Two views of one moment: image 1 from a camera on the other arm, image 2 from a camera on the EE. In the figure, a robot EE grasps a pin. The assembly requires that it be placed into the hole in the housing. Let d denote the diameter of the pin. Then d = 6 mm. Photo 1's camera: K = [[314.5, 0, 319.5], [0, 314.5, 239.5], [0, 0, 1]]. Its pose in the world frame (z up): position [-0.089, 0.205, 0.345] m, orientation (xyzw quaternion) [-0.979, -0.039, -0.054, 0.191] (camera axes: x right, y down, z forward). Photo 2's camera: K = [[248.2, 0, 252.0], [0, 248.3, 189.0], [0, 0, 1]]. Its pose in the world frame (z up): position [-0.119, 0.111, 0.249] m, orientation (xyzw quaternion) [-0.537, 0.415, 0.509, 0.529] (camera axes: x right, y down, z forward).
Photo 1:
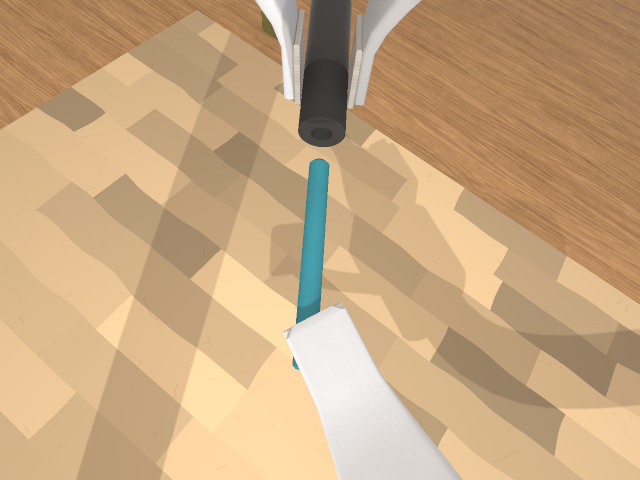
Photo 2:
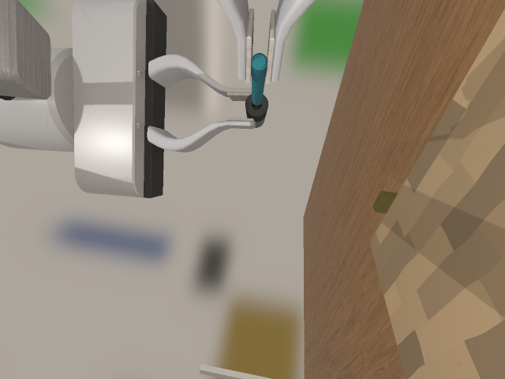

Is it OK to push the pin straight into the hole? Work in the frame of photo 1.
Yes. It's lined up and straight, so guide it straight in.
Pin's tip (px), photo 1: (319, 162)
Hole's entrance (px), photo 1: (321, 134)
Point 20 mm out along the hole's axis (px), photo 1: (317, 192)
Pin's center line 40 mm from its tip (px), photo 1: (309, 295)
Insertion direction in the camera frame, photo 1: [0.07, -0.95, 0.29]
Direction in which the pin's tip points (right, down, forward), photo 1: [0.07, -0.95, 0.29]
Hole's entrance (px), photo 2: (256, 104)
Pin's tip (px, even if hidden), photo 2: (257, 100)
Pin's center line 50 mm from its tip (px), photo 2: (259, 69)
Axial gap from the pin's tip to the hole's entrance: 10.0 mm
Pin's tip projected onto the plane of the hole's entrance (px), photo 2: (256, 104)
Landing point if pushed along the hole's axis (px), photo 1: (321, 134)
